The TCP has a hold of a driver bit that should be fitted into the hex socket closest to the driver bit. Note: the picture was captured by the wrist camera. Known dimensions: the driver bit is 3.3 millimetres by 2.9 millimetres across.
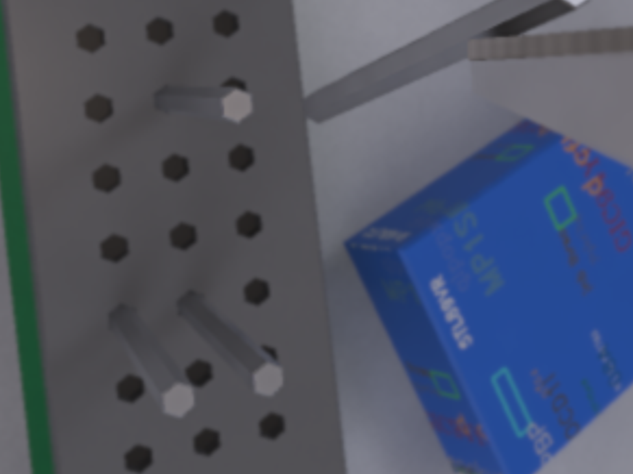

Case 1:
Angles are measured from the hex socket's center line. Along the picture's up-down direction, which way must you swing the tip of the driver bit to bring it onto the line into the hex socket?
Upward

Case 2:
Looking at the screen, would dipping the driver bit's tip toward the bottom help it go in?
No

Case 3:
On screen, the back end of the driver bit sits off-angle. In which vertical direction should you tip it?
Down

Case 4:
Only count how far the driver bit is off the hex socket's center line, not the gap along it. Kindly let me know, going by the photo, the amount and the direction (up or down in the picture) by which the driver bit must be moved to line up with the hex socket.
Up, 1.3 mm

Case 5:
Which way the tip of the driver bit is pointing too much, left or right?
It points too much to the left.

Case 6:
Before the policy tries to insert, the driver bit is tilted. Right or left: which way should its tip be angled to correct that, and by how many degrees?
Right, 6 degrees

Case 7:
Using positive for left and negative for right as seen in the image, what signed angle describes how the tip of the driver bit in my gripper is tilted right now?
6°
